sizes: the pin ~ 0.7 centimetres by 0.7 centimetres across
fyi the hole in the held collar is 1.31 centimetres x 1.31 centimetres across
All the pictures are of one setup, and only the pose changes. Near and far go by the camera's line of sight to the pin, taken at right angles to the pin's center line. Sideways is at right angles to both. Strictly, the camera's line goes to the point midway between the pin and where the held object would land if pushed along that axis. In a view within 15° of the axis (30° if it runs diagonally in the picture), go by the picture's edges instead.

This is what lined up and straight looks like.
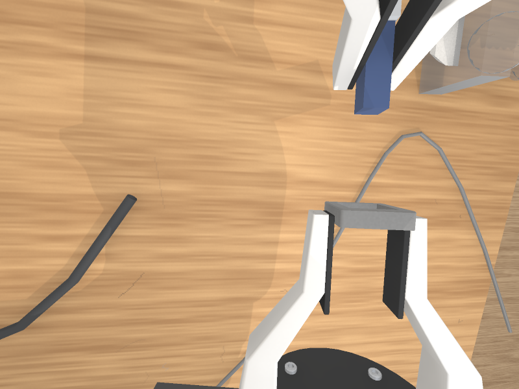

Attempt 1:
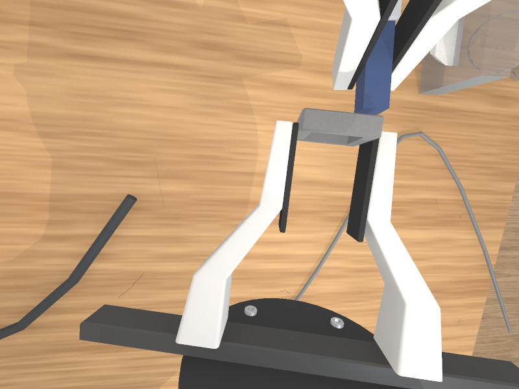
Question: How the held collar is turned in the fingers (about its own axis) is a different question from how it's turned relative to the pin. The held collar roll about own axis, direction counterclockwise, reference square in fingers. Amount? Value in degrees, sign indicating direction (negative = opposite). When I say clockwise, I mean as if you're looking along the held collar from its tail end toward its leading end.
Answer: 0
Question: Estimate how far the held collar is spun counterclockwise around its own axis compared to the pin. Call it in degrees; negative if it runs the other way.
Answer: 0
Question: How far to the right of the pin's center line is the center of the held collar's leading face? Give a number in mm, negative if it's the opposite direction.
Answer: -10
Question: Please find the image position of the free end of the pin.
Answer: (370, 111)
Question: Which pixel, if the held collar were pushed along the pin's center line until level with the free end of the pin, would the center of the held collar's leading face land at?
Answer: (334, 107)
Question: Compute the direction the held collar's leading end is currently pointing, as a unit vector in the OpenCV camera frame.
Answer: [0.11, -0.99, -0.09]

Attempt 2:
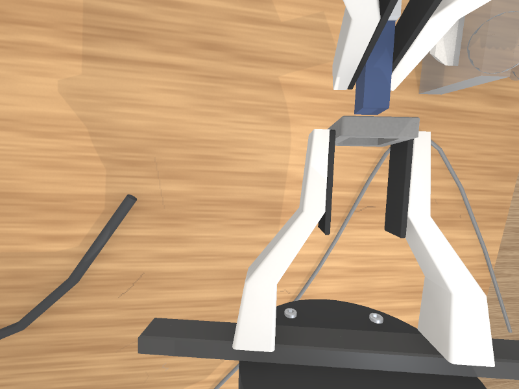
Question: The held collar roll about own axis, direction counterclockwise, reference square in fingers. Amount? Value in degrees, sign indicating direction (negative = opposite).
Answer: 0
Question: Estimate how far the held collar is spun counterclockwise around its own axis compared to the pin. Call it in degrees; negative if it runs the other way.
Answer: 0
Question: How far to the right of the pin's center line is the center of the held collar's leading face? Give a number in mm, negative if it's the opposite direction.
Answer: -1
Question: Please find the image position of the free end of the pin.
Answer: (370, 111)
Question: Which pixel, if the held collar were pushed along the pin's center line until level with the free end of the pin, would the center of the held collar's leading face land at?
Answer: (366, 111)
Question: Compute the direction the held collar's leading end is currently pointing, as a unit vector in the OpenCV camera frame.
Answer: [0.03, -1.00, -0.08]

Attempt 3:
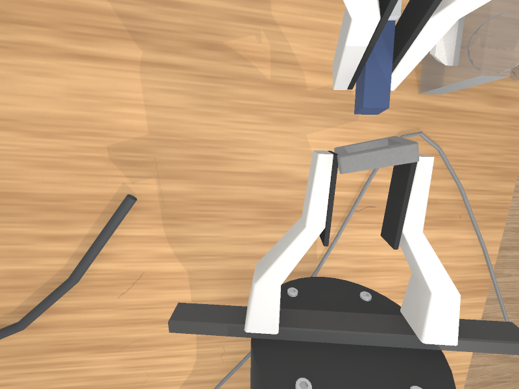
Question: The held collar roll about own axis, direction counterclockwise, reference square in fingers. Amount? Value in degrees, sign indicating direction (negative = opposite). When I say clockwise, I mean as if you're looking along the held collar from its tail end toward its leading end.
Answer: +11
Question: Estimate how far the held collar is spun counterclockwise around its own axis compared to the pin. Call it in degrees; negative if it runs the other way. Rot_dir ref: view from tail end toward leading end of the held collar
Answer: +12
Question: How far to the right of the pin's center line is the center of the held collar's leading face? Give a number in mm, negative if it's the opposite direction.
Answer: 0
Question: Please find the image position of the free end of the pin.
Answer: (370, 111)
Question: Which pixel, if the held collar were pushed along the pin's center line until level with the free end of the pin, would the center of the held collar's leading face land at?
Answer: (371, 112)
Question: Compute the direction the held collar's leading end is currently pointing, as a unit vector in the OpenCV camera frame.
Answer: [-0.23, -0.94, -0.26]

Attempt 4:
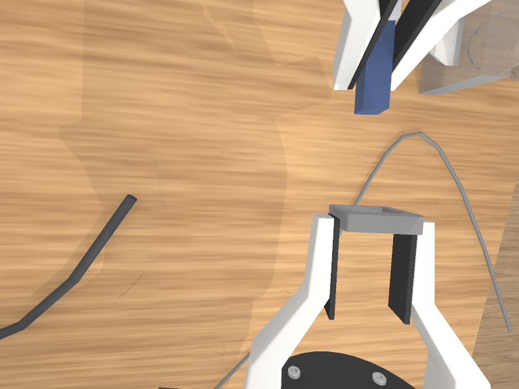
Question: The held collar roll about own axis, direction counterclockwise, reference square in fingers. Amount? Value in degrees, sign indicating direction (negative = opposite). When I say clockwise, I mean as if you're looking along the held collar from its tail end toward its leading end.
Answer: 0
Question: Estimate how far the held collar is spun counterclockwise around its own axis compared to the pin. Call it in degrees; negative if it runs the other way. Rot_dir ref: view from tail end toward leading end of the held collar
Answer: 0
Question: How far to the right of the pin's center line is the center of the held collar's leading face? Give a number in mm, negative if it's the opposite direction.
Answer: +2
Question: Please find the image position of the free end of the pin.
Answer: (370, 111)
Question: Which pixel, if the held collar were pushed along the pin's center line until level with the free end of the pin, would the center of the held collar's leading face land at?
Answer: (376, 110)
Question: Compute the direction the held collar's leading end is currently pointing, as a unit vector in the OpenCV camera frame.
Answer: [0.03, -1.00, -0.08]
